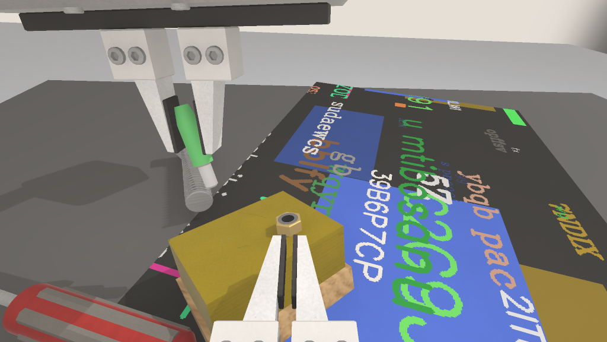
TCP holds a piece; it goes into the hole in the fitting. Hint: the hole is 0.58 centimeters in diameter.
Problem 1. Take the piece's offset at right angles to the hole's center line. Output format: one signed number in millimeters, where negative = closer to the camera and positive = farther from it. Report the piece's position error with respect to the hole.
11.4
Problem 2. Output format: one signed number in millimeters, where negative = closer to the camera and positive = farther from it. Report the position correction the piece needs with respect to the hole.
-11.4
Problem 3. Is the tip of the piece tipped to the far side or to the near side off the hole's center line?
Near side
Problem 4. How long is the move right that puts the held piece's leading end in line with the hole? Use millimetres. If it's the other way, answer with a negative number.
29.5
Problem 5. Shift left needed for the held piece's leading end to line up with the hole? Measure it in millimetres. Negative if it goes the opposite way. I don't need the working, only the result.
-29.5
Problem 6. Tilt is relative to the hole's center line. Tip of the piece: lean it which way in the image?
Left
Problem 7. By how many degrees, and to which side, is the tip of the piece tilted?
8° to the right
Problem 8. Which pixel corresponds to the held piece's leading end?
(212, 186)
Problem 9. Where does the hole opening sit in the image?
(287, 218)
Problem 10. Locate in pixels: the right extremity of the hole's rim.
(294, 217)
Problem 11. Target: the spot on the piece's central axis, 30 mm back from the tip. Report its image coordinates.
(186, 119)
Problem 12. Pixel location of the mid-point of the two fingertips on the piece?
(195, 150)
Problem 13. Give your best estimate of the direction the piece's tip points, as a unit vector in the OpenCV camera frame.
[0.26, 0.92, 0.29]
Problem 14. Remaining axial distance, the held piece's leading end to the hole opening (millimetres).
17.2 mm
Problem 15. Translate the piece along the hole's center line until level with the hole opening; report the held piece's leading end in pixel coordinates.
(220, 219)
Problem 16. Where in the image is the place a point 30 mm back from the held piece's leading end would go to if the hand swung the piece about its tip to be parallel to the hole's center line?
(195, 119)
